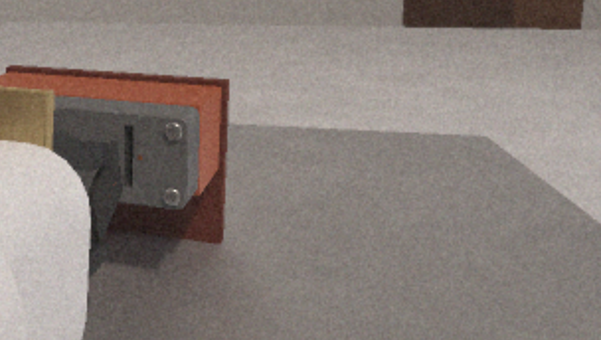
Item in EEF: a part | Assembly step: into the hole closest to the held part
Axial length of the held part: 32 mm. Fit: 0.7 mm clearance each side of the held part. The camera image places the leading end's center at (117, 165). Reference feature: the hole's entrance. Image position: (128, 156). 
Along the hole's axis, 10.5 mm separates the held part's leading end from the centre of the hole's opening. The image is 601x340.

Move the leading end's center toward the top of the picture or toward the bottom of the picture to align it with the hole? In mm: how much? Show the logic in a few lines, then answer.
Leading end at (117, 165), hole at (128, 156)
Gap along the axis ≈ 10.5 mm
Pushed straight in, it lands at (125, 158)
Its miss has a component of 2.5 px toward the bottom of the picture
Scale that way ≈ 2.44 px/mm
Offset = 2.5 / 2.44 = 1.0 mm
Final answer: 1.0 mm up
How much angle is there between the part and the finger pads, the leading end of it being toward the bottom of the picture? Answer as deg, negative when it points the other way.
-28
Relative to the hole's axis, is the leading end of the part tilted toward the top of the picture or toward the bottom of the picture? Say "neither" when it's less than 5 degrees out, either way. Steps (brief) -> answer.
Leading end at (117, 165)
30 mm back along its center line: (95, 215)
If it were straight, that would be at (93, 187)
The difference has a component of 29.7 px toward the bottom of the picture
At about 2.69 px/mm, that's 29.7 / 2.69 = 11.0 mm
Its tail end leans asin(11.0 / 30) = 22° that way, so its leading end points toward the top of the picture
Final answer: Up
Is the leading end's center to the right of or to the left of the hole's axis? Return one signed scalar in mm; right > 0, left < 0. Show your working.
Leading end at (117, 165), hole at (128, 156)
Gap along the axis ≈ 10.5 mm
Pushed straight in, it lands at (125, 158)
Its miss has a component of 3.4 px left
Scale that way ≈ 2.48 px/mm
Offset = 3.4 / 2.48 = 1.4 mm
Final answer: -1.4
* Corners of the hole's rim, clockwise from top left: (124, 125), (133, 125), (132, 187), (123, 186)
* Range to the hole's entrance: 33.7 cm
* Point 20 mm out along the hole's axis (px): (113, 169)
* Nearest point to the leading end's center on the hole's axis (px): (121, 163)
